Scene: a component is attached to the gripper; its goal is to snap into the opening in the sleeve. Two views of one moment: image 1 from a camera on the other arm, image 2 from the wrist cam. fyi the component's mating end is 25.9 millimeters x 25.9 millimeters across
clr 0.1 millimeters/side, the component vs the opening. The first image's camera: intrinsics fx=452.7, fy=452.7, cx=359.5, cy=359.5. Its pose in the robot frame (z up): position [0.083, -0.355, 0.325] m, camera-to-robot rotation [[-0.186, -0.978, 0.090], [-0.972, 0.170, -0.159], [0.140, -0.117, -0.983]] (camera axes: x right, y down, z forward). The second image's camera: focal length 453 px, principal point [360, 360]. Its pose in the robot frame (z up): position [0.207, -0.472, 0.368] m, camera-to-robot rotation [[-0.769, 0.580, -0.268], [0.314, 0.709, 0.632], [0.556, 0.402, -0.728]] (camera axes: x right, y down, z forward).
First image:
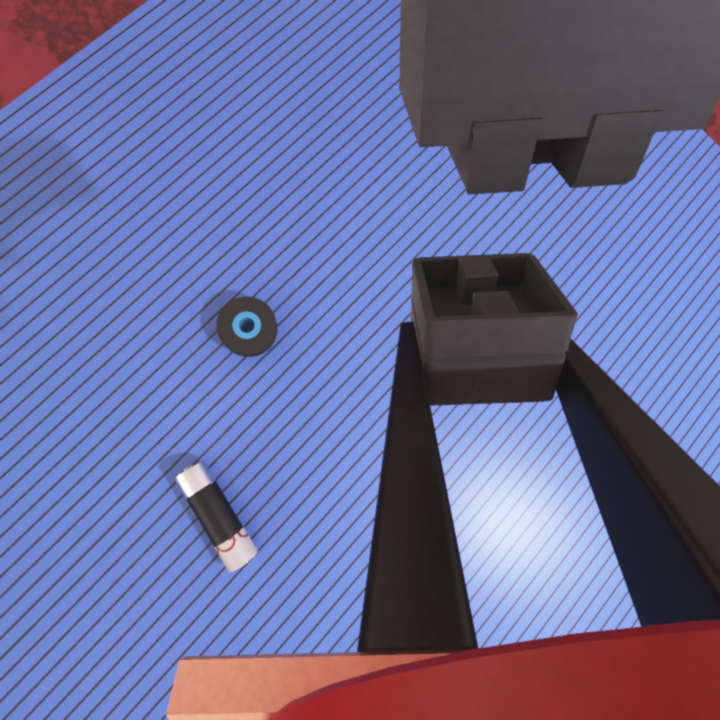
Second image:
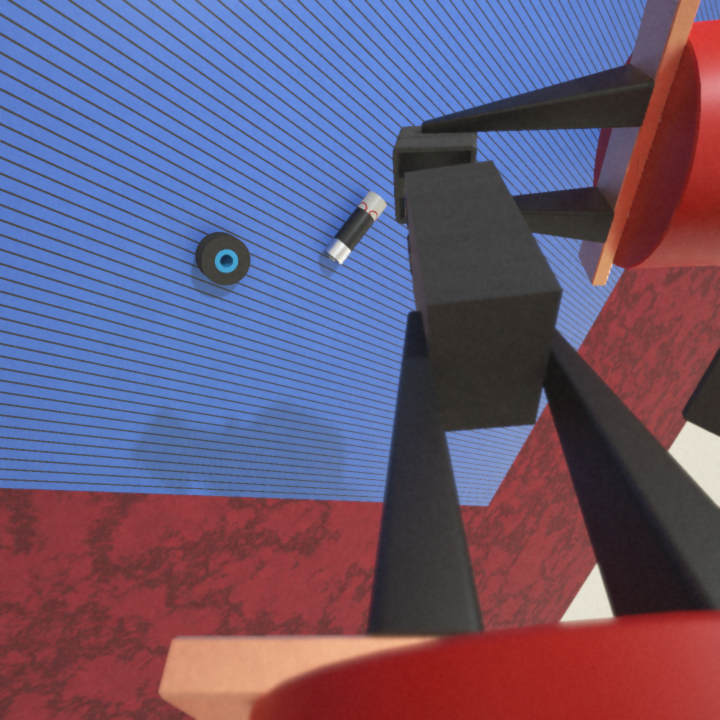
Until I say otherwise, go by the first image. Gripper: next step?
Swing the component's rear end 3 degrees left and 10 degrees away from the camera, pivoting on its leading end. Turn it 2 degrees clockwise, as seen from its rear end. Shift the component 3.2 mm left and 5.1 mm away from the camera. Then push it straight in.
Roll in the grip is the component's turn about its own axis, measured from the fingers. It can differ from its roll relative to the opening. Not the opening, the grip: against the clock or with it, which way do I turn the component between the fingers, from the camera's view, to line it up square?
with
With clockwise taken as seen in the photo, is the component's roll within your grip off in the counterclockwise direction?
Yes
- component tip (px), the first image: [523, 155]
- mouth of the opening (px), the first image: [486, 282]
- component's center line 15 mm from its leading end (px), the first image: [546, 53]
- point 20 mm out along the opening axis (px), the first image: [499, 189]
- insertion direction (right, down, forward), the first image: [0.04, 0.80, 0.60]
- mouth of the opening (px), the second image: [433, 187]
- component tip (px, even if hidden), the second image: [445, 219]
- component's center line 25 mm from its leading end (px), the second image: [456, 260]
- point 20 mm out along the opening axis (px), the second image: [429, 212]
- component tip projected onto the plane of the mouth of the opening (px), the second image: [449, 183]
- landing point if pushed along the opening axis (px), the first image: [500, 295]
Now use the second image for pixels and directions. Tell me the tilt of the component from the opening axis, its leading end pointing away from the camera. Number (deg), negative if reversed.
1
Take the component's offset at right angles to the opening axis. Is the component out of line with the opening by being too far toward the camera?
Yes
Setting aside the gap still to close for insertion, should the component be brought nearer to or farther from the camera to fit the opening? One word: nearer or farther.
farther
